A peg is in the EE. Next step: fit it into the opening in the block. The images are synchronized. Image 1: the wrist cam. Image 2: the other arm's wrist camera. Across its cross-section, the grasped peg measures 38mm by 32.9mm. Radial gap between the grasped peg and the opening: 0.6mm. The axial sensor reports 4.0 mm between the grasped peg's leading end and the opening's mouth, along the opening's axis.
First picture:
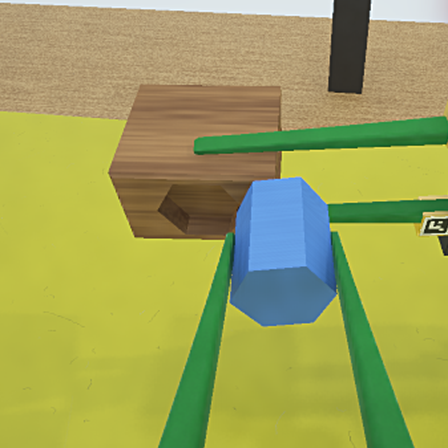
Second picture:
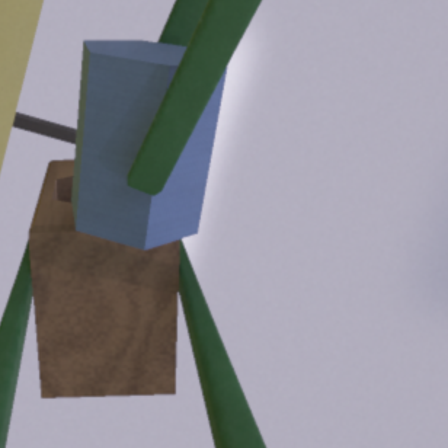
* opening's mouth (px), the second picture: (103, 187)
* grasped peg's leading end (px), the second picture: (132, 216)
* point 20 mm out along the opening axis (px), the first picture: (195, 249)
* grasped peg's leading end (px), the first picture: (281, 209)
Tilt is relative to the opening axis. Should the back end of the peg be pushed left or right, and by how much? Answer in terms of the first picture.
Left, 2°
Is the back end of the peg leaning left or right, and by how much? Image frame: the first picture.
Right, 2°
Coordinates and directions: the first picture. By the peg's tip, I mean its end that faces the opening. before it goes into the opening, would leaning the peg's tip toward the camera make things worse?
no
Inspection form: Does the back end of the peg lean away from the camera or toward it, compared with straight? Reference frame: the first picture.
The back end leans 7° toward the camera.
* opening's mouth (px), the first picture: (202, 211)
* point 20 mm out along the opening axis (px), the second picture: (102, 130)
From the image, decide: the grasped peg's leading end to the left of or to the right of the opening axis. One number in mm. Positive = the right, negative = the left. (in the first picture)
33
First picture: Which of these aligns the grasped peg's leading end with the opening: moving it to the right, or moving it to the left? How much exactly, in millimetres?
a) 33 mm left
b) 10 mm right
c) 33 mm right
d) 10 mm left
a
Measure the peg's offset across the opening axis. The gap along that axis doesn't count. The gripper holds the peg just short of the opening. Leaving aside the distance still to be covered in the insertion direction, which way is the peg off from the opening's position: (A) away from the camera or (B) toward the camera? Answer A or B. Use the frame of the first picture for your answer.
B
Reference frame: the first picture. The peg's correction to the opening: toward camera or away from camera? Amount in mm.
Away from camera, 13 mm.
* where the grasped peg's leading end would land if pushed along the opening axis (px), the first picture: (282, 201)
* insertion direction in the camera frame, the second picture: [0.02, 0.94, 0.34]
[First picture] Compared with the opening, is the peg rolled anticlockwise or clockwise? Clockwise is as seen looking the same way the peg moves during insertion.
anticlockwise
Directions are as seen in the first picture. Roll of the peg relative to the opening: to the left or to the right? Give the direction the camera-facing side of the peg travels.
left
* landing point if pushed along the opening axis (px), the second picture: (132, 229)
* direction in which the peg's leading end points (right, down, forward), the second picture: [-0.10, 0.92, 0.39]
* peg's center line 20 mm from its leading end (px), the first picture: (282, 244)
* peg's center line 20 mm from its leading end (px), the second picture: (140, 148)
